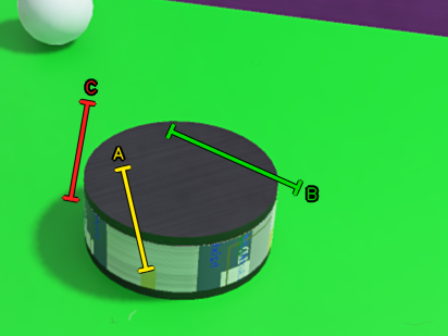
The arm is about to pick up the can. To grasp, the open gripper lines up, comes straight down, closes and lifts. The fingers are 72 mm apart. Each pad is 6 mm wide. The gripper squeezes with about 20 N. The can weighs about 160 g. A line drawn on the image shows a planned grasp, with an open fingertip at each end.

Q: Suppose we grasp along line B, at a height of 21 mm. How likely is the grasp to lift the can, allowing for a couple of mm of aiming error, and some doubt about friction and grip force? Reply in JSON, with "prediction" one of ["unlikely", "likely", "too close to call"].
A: {"prediction": "unlikely"}
